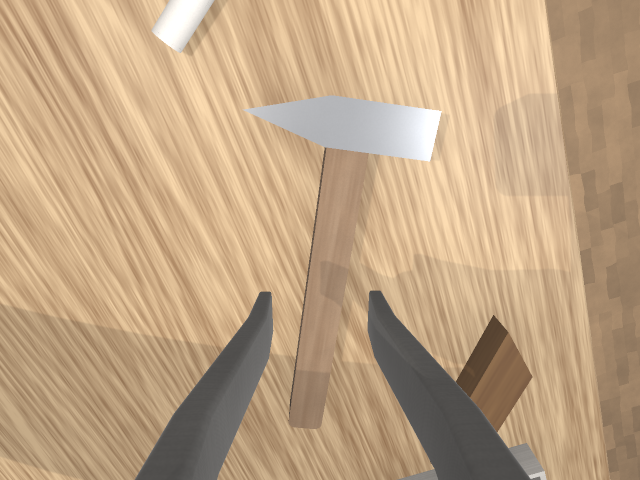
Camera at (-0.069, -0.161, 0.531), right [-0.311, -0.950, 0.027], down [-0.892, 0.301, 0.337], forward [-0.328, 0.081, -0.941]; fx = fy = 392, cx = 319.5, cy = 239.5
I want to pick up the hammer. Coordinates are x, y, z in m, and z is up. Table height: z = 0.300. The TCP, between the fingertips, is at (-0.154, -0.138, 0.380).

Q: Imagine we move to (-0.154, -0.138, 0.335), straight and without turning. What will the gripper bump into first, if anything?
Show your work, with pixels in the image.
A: Path of the gripper's tip: (320, 312) to (318, 270)
Height above the table: 0.080 m to 0.035 m
Nothing is in the way.
Answer: Nothing

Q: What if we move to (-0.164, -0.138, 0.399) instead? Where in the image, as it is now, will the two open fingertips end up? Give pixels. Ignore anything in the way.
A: (276, 356) and (381, 354)

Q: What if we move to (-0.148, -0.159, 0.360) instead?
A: (313, 267) and (401, 266)

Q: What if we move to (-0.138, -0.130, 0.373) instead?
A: (244, 280) and (339, 279)

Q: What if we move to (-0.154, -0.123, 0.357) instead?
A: (248, 298) and (333, 297)
